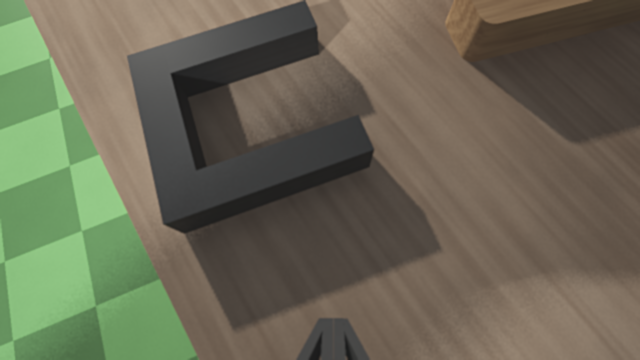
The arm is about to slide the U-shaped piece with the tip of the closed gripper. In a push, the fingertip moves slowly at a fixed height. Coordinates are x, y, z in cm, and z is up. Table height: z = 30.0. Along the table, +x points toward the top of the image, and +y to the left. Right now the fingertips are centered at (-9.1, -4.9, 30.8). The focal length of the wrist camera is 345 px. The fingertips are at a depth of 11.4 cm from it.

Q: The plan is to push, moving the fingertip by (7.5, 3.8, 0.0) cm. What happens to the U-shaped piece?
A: It slides along with almost no turn.

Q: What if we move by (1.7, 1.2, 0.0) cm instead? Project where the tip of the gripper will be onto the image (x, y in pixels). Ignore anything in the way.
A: (297, 272)

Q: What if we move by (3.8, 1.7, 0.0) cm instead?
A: (286, 213)

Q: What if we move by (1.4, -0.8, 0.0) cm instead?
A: (356, 283)
